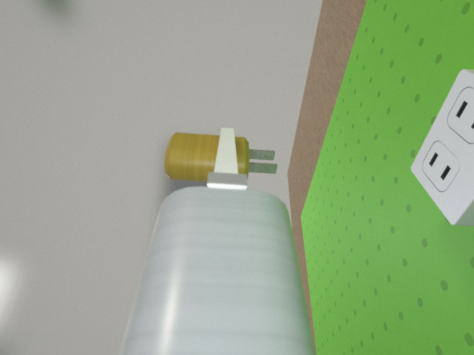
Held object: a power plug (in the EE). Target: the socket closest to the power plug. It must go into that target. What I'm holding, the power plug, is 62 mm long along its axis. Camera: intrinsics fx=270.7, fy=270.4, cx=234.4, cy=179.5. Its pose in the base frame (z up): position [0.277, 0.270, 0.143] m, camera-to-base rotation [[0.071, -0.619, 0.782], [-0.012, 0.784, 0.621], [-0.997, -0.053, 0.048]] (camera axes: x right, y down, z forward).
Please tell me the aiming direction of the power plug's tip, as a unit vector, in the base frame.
[0.07, 0.07, -1.00]
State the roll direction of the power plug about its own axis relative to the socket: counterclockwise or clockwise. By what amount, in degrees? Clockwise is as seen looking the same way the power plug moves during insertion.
clockwise, 3 deg
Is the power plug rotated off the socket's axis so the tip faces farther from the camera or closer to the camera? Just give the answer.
farther
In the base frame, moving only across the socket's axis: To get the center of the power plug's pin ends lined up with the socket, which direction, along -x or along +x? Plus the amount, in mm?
-x, 4 mm
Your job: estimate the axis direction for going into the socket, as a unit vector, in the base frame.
[0.00, 0.00, -1.00]
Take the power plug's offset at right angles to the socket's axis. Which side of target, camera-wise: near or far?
Far.
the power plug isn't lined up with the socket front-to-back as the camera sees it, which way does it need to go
forward, toward the camera
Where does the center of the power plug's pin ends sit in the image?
(275, 162)
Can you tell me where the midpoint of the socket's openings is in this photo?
(439, 165)
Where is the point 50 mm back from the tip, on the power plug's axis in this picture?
(190, 156)
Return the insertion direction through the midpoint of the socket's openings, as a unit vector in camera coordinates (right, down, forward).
[1.00, 0.05, -0.05]
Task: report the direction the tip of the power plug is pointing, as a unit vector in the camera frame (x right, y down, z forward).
[1.00, 0.06, 0.05]
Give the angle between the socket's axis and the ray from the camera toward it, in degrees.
56 deg
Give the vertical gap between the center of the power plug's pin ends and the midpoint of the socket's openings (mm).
89 mm
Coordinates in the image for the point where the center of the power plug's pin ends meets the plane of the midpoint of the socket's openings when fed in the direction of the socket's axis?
(431, 169)
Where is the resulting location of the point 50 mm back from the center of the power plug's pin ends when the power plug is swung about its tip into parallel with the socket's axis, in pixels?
(191, 157)
